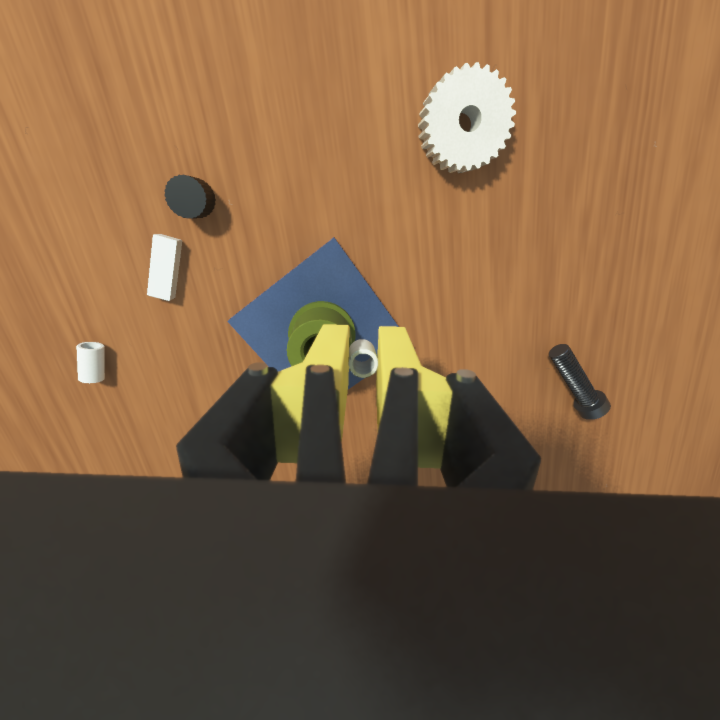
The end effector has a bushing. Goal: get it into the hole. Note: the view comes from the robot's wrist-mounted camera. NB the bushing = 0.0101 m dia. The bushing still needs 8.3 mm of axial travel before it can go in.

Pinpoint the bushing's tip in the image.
(361, 352)
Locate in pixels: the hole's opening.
(320, 352)
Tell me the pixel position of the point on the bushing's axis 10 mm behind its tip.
(362, 359)
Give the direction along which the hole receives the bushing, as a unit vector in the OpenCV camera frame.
[-0.06, -0.36, 0.93]
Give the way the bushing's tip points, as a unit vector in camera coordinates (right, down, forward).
[-0.04, -0.26, 0.96]
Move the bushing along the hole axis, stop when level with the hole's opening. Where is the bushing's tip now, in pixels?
(360, 345)
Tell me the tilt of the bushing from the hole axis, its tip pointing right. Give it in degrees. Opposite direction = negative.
2
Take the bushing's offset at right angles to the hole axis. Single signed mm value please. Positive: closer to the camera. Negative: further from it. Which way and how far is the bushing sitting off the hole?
2
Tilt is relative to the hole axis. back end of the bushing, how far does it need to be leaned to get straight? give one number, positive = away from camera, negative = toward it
+6°
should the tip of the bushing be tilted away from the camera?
no
